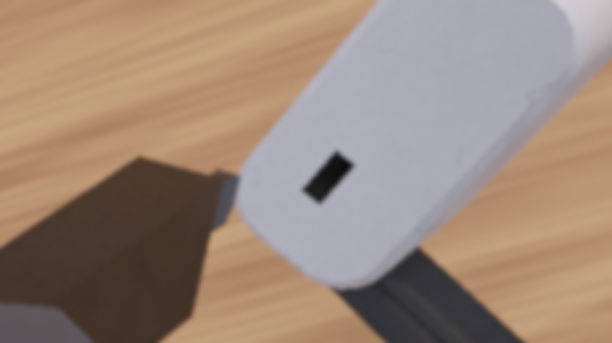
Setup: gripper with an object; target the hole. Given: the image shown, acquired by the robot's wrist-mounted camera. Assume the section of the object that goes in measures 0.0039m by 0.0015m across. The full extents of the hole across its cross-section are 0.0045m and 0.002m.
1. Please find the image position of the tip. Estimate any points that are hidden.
[232, 188]
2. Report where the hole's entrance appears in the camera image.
[328, 177]
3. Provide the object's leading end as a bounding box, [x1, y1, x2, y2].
[223, 173, 241, 203]
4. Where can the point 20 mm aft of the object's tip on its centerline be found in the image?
[99, 285]
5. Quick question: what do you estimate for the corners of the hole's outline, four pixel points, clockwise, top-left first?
[336, 149], [356, 165], [320, 206], [300, 190]
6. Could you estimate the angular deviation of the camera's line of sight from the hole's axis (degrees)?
26.3 degrees
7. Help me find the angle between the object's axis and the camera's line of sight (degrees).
30.2 degrees
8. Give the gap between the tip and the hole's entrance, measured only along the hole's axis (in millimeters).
17.7 mm
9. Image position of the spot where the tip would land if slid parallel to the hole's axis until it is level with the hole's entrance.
[329, 124]
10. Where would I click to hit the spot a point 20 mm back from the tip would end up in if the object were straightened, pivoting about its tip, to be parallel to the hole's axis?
[101, 275]
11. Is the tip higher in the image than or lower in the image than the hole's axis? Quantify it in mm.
Higher, 4.3 mm
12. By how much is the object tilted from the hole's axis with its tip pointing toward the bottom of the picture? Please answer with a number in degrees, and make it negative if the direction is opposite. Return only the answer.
-2.2
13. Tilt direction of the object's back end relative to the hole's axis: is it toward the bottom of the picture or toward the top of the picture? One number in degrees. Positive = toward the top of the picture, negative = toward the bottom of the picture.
-2.2
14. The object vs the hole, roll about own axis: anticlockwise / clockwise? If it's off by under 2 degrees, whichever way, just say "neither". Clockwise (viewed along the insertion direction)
Anticlockwise
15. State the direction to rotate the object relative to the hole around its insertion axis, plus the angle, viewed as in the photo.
clockwise, 24.6°
